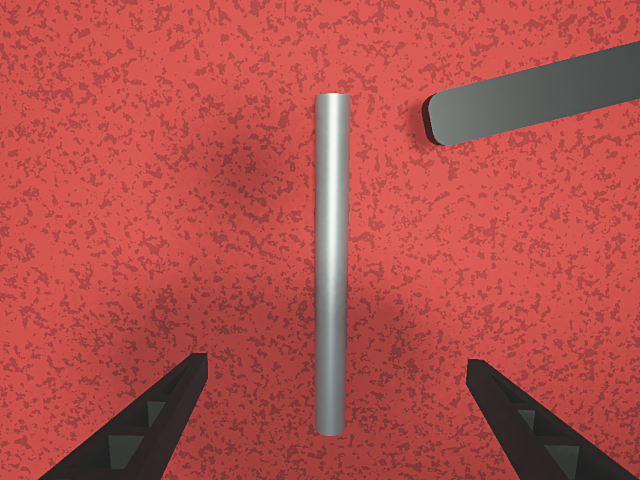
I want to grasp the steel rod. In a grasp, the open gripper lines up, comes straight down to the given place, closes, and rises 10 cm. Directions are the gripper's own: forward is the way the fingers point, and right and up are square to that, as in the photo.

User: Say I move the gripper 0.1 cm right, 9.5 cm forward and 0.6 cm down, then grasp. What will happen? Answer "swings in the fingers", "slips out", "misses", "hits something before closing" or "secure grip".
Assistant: misses

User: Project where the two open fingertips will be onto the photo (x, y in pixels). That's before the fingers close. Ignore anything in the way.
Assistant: (257, 286) and (409, 290)
